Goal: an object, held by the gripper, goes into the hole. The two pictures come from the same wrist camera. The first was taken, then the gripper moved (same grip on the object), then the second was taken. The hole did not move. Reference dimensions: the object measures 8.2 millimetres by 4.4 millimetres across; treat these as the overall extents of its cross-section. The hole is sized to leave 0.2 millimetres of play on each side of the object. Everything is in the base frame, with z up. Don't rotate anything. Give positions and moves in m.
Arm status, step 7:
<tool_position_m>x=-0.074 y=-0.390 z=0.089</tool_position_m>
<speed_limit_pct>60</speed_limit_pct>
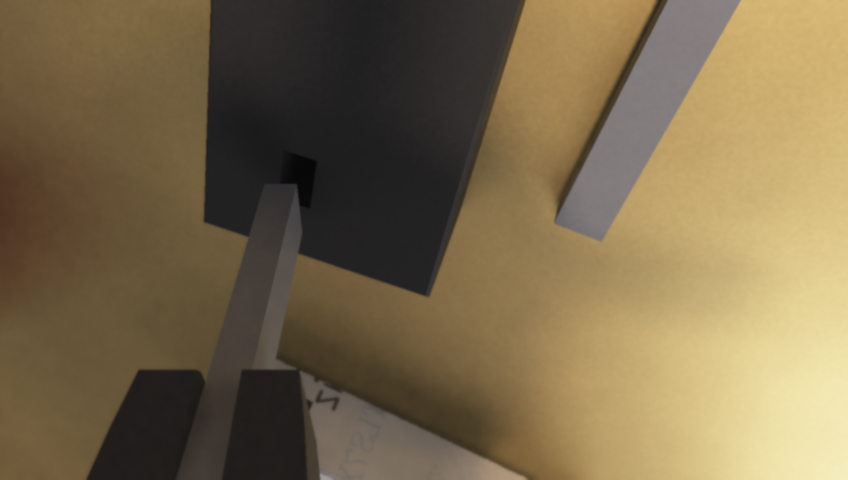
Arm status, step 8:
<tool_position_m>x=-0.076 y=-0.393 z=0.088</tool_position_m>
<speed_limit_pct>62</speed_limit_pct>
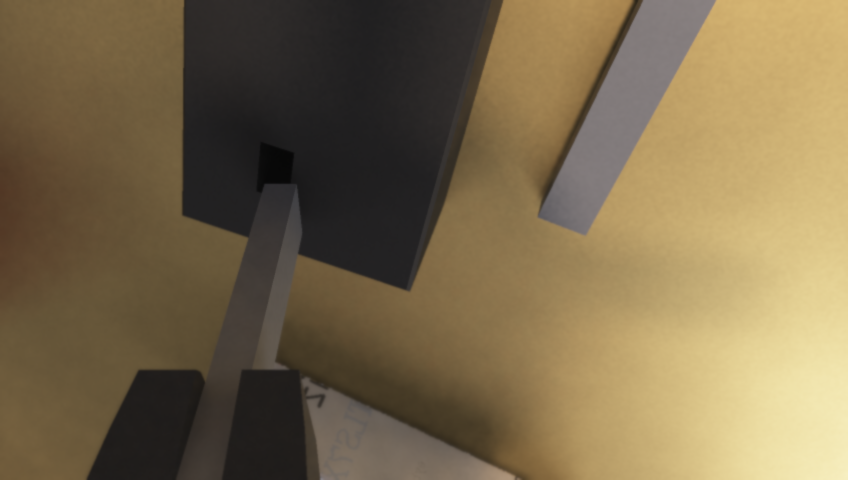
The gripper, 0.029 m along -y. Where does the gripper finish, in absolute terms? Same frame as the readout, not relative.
x=-0.076 y=-0.422 z=0.088
